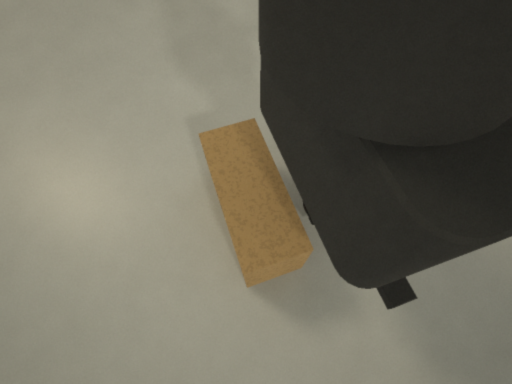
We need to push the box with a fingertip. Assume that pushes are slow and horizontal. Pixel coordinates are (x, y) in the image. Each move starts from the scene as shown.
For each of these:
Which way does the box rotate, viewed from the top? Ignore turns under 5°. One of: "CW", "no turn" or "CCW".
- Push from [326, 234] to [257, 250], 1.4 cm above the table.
CW
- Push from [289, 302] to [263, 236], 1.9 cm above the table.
no turn
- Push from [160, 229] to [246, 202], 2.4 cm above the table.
no turn
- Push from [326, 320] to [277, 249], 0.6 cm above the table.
no turn
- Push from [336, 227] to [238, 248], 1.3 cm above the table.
CW
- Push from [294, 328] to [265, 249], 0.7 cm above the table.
no turn
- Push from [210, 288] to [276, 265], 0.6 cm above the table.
CCW
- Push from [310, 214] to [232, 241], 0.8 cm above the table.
CW
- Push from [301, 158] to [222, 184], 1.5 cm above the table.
CCW
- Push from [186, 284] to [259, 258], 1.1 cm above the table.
CCW
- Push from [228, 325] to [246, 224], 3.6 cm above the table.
CCW
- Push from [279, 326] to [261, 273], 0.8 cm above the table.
no turn
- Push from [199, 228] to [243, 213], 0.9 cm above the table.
no turn
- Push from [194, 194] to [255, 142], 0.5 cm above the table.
CW
